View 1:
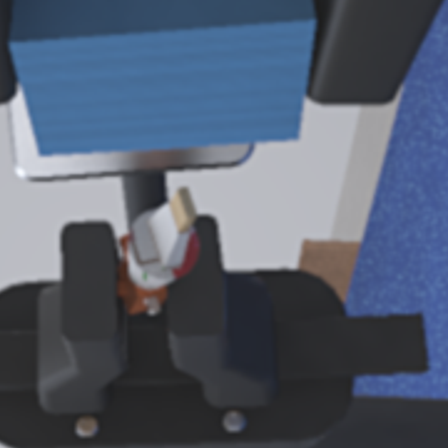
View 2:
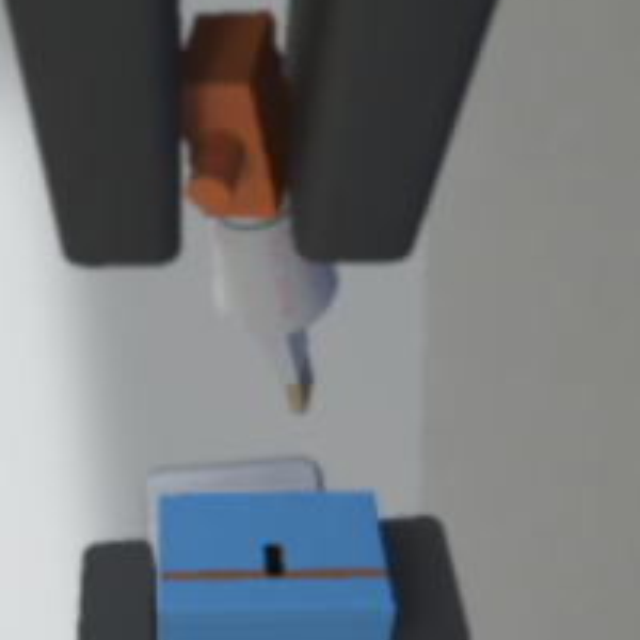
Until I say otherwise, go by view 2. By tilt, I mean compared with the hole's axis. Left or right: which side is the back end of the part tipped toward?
Left
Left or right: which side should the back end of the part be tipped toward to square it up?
Right
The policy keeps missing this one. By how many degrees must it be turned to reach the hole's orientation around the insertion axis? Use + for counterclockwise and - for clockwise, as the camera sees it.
17°
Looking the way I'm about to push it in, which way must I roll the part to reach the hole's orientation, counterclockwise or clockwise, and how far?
Counterclockwise, 17°.
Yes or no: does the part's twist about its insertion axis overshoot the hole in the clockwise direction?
Yes
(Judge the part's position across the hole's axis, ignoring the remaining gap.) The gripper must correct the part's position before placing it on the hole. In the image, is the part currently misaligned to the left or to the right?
To the right
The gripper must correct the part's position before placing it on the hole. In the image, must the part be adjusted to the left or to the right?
To the left
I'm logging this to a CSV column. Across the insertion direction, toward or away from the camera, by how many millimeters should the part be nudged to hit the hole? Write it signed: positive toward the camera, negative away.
1.1
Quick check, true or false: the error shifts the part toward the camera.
False
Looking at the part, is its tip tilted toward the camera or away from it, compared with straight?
away
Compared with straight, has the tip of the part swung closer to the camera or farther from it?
farther
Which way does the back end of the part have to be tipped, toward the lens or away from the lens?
Away from the lens
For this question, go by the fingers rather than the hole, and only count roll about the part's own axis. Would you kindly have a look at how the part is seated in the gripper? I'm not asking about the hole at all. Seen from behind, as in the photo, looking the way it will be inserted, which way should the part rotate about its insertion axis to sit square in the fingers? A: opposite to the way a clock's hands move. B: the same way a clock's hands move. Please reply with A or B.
A
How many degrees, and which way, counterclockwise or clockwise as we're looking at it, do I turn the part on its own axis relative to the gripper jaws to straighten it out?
15 degrees counterclockwise
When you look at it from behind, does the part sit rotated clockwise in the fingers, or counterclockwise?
clockwise
